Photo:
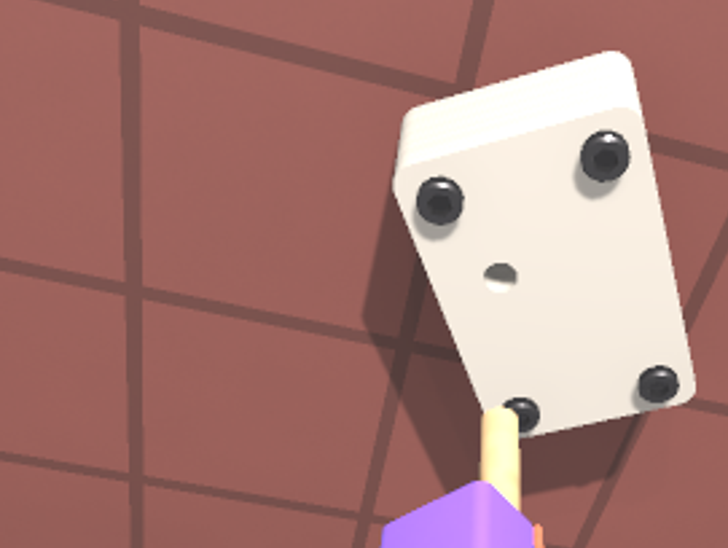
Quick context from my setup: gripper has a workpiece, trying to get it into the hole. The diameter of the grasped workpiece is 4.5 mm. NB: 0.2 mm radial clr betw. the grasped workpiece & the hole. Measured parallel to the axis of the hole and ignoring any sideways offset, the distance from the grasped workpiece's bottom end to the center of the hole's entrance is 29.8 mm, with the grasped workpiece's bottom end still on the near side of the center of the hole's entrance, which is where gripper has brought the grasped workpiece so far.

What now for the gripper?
It's lined up and straight, so push it straight in.

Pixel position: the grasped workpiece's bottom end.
[499, 420]

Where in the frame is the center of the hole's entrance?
[500, 277]

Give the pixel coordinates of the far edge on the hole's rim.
[500, 292]

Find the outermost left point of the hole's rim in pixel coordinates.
[483, 277]

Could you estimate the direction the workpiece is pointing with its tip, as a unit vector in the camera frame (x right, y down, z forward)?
[0.00, -0.72, 0.69]

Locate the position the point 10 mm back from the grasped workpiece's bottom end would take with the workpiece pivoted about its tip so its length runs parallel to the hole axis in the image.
[499, 479]

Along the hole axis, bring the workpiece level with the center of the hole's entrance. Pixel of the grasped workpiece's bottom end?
[500, 277]

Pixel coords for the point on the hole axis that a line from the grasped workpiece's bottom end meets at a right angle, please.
[500, 420]

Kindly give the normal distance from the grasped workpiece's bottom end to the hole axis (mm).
0.0
